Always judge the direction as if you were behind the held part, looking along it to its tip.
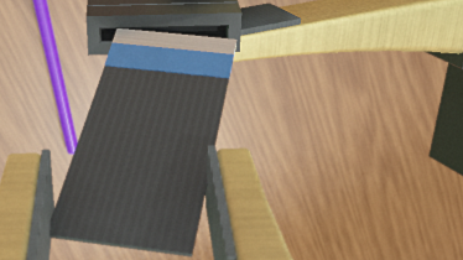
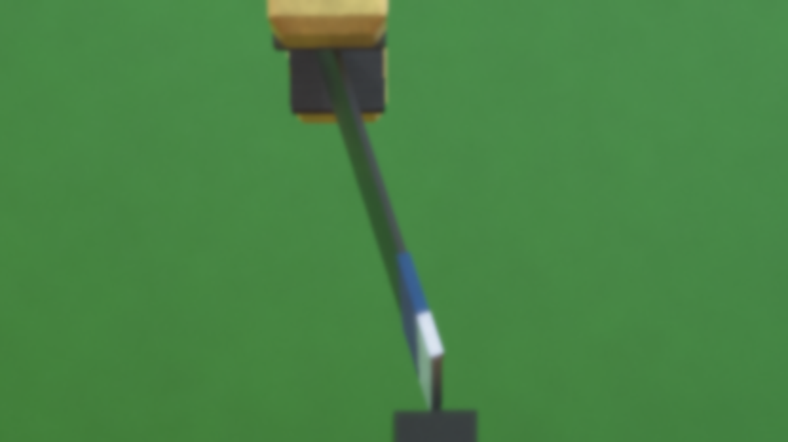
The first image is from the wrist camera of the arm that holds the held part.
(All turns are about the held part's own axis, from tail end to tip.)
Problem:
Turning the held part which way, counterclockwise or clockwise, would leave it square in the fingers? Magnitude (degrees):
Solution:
Clockwise, 2°

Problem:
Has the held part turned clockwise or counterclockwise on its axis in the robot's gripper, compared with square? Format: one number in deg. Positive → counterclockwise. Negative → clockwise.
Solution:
2
